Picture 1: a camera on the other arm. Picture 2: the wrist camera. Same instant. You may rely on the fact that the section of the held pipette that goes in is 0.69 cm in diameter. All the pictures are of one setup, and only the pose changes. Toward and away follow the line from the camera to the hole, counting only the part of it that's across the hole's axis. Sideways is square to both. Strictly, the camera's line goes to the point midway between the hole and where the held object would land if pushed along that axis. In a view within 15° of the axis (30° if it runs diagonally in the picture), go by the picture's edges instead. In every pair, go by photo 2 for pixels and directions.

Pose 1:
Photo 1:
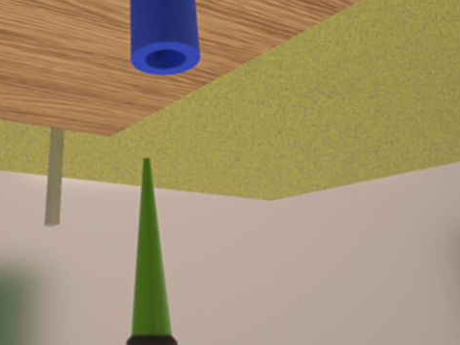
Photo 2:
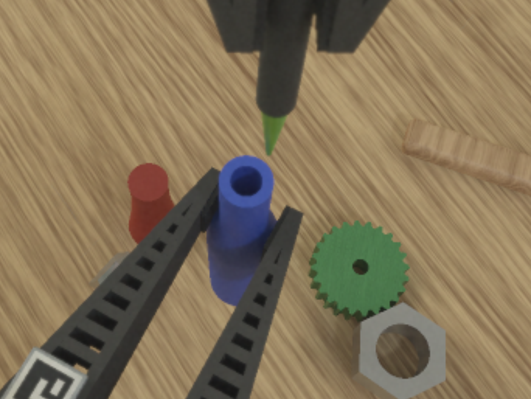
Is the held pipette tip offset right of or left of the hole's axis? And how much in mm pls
right, 5.0 mm
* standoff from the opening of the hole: 21.2 mm

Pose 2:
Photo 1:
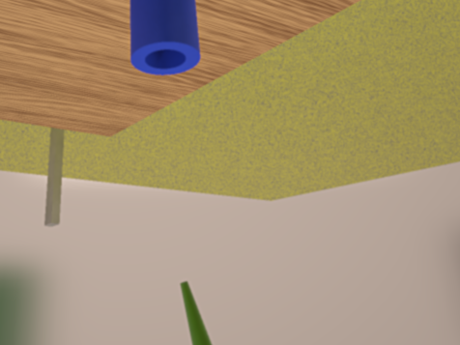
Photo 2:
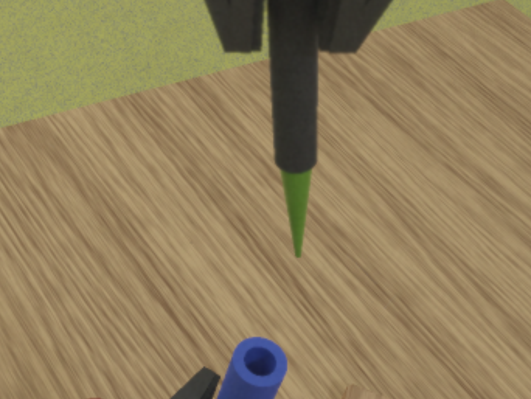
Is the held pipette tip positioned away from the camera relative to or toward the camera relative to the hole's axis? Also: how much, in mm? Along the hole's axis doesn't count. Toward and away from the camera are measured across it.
away, 1.5 mm
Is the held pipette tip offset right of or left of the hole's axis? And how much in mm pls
left, 1.2 mm
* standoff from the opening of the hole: 43.7 mm
